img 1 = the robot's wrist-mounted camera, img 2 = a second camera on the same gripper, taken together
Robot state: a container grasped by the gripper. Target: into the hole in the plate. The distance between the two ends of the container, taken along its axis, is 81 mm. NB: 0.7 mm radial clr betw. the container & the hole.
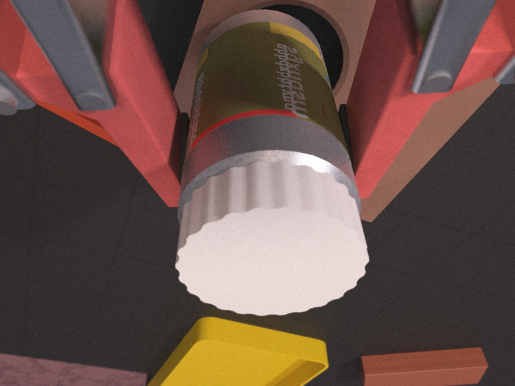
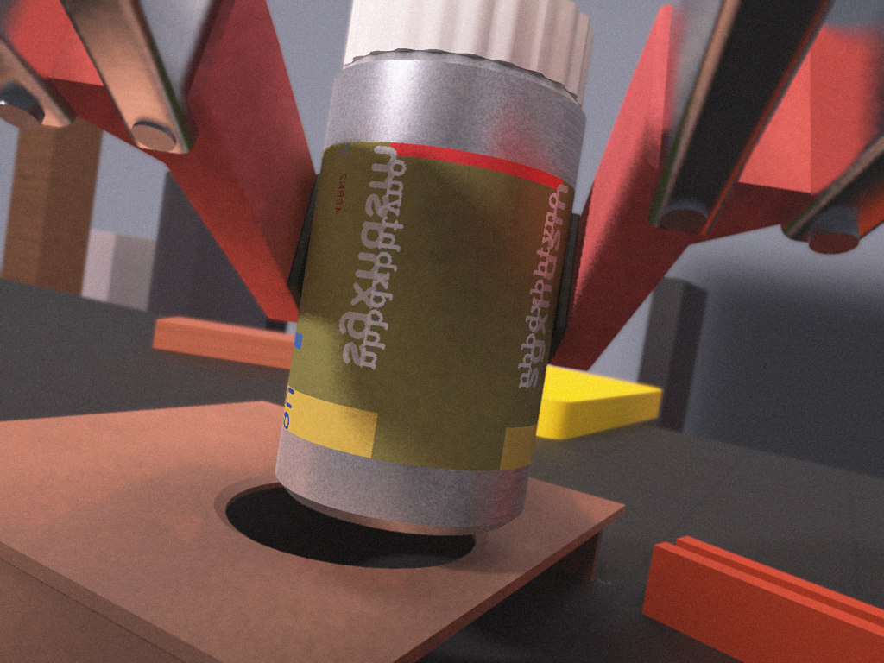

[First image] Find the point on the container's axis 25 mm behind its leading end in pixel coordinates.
[263, 112]
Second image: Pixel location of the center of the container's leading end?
[399, 496]
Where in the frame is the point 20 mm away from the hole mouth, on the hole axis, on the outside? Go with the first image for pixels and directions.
[285, 99]
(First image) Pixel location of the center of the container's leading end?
[260, 68]
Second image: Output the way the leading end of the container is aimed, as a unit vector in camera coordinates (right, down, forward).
[-0.16, 0.99, 0.03]
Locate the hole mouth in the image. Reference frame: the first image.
[281, 68]
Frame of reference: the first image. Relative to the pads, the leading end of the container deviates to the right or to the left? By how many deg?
0°
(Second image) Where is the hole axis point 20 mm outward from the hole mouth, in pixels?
[371, 401]
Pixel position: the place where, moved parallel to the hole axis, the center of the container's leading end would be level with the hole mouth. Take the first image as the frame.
[260, 61]
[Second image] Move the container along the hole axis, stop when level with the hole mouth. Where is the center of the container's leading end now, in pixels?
[394, 525]
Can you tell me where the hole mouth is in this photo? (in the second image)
[354, 512]
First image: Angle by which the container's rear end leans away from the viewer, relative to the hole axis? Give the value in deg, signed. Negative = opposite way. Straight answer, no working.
1
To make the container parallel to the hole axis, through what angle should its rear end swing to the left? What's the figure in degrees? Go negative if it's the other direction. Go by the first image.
0
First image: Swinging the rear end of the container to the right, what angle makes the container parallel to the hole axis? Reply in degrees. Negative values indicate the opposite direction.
0
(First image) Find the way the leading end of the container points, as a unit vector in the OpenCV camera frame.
[-0.03, -0.73, 0.69]
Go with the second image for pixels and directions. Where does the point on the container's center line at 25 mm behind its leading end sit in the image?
[421, 352]
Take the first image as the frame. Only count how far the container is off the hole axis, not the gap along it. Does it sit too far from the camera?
No.
